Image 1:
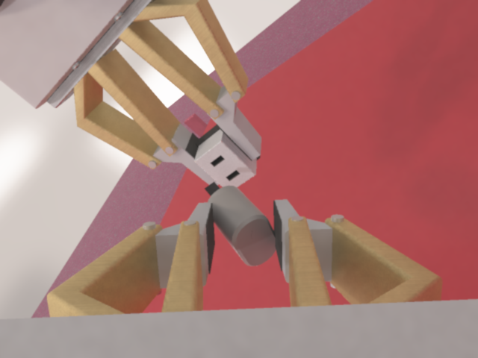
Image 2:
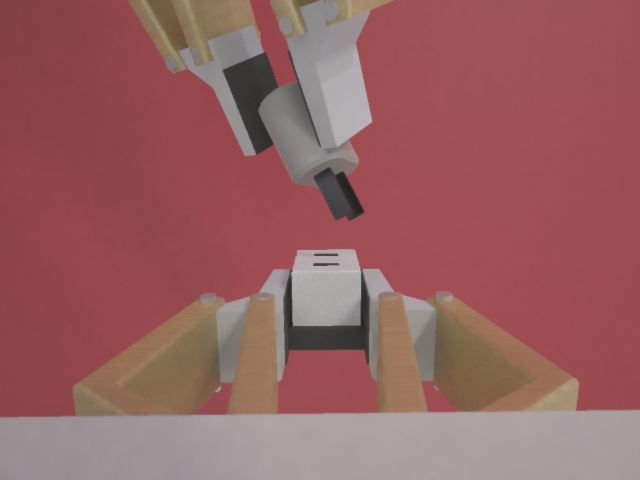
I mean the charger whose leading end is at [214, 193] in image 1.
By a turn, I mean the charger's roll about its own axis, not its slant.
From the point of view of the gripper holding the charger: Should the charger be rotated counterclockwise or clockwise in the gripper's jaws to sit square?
clockwise
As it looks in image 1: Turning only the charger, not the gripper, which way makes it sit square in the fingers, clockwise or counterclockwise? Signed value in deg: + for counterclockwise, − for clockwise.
-21
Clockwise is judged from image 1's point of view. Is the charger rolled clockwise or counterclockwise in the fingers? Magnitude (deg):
21° counterclockwise
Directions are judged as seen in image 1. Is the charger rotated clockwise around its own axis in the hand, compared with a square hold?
no
